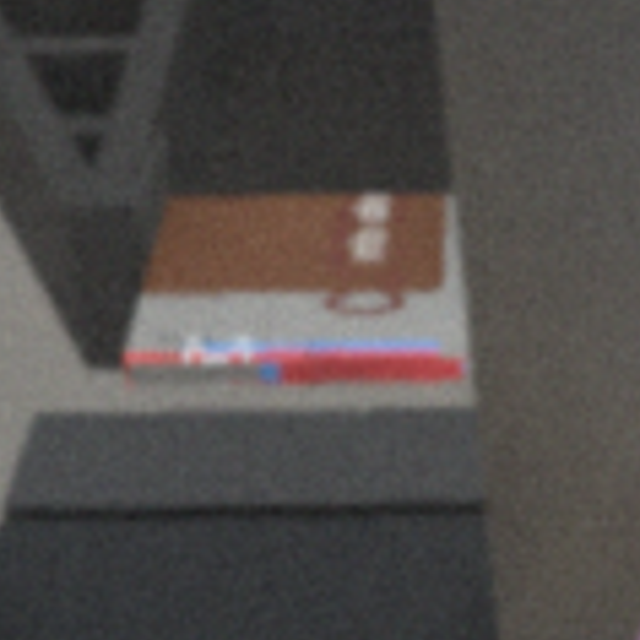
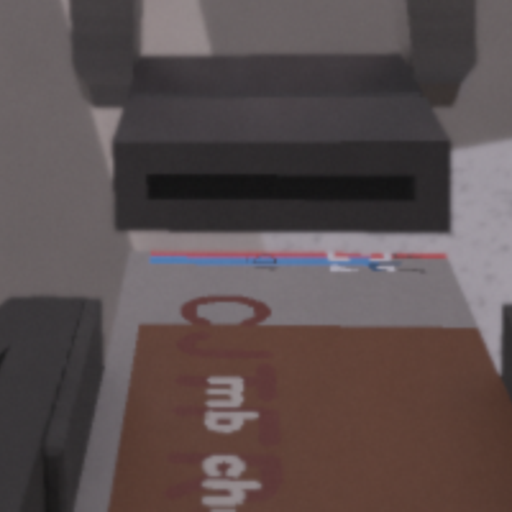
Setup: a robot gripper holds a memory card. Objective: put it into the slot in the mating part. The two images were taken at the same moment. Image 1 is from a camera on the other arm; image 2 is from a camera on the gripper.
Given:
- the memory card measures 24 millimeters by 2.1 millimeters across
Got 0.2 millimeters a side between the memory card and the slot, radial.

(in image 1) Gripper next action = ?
It's lined up and straight, so slide it straight in.
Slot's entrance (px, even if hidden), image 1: [276, 471]
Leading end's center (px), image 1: [295, 371]
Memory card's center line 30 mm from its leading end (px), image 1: [319, 217]
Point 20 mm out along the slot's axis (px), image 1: [296, 349]
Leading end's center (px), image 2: [285, 264]
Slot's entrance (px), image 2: [279, 187]
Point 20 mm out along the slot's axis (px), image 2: [290, 287]
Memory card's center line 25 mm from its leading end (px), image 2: [307, 461]
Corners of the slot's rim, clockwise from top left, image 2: [146, 174], [415, 174], [416, 200], [147, 199]
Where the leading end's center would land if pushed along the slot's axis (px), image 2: [278, 187]
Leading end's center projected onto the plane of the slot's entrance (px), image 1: [278, 471]
